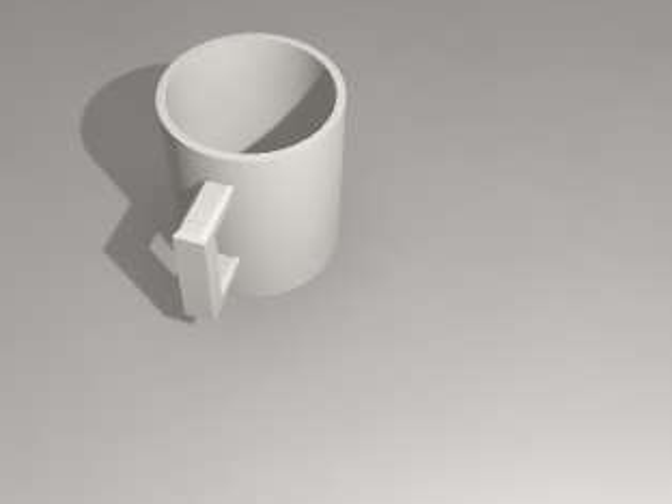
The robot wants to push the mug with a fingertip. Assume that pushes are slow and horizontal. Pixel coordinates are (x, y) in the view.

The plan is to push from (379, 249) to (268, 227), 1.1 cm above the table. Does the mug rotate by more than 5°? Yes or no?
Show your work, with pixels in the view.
In the view, it goes mostly left.
The center of mass is at (250, 186). Projected to the push's height, it's at (252, 223).
The push's line passes through the center of mass.
Pushing left, through the center of mass, slides it with almost no turn.
Answer: No
